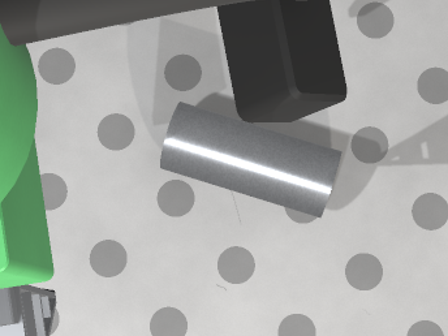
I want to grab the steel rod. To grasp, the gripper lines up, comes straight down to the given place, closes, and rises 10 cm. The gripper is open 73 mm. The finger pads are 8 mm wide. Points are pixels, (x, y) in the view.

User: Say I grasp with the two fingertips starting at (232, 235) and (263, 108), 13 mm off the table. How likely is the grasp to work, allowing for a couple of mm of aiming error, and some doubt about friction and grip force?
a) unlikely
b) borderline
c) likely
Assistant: c
